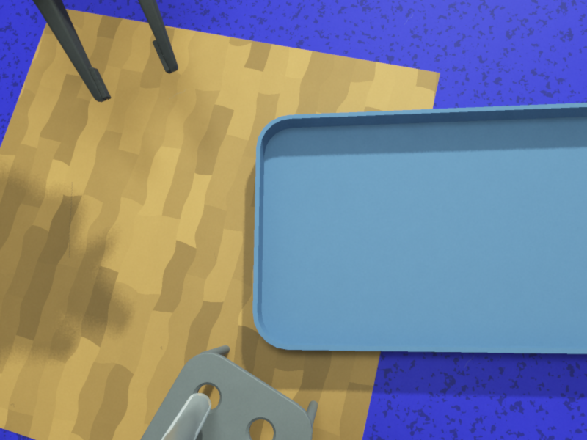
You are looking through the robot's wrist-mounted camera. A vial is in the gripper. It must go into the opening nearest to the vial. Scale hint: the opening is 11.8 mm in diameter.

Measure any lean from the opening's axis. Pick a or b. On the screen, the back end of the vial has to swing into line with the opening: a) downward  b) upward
b

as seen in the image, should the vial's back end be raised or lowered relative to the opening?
it should be raised.

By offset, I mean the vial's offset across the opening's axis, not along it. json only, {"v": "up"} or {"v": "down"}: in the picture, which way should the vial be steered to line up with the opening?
{"v": "up"}

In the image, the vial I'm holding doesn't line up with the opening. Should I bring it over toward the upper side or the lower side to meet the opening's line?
upper

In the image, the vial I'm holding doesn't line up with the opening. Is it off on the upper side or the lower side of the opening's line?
lower

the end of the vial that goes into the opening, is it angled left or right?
left

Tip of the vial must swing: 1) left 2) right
2

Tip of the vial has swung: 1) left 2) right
1
